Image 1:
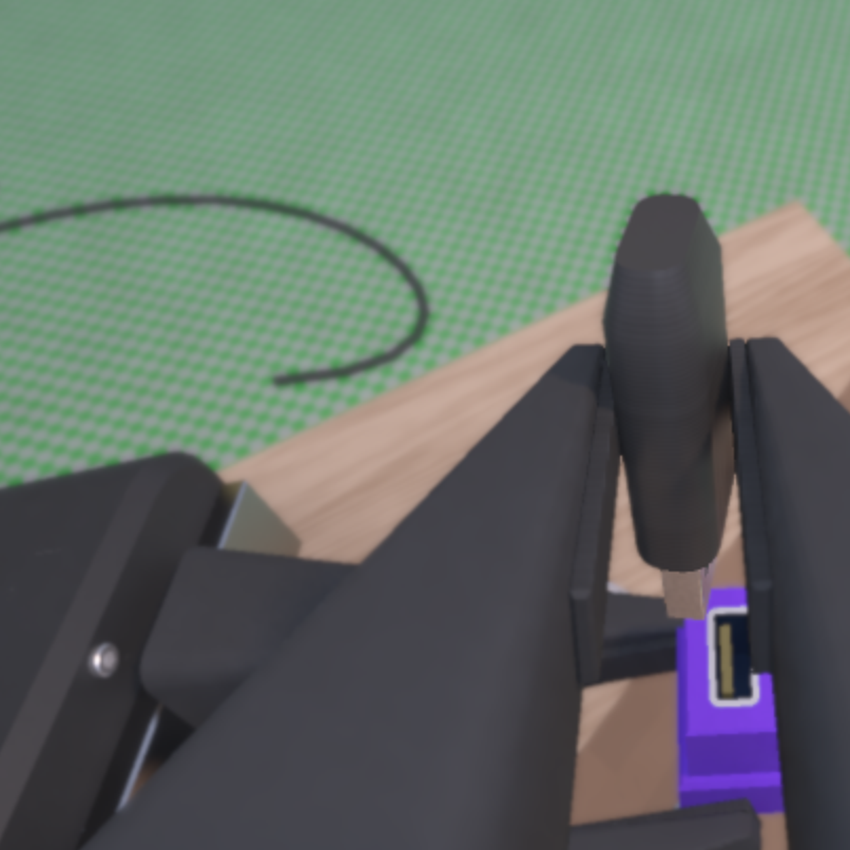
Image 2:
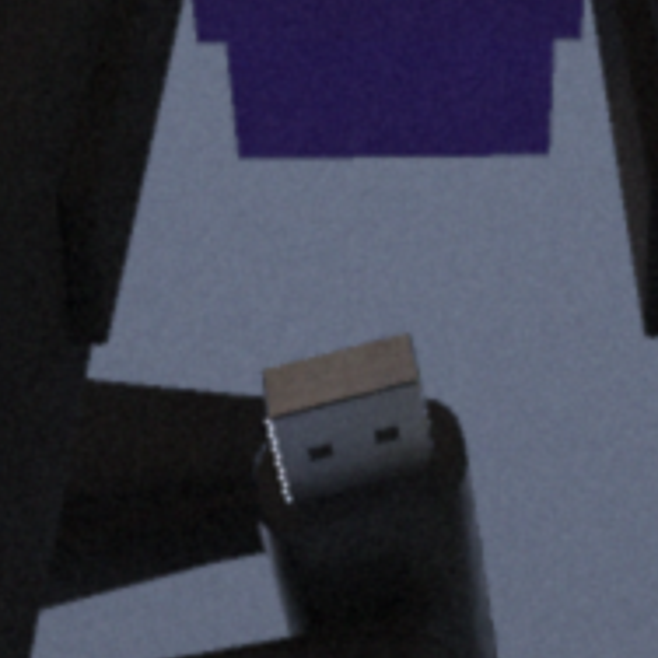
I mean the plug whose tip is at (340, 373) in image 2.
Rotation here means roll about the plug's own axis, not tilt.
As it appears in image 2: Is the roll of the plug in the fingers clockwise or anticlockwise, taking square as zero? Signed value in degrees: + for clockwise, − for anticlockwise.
-11.6
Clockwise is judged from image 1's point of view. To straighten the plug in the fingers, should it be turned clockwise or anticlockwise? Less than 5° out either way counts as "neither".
Anticlockwise
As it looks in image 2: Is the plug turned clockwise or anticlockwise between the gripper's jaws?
Anticlockwise
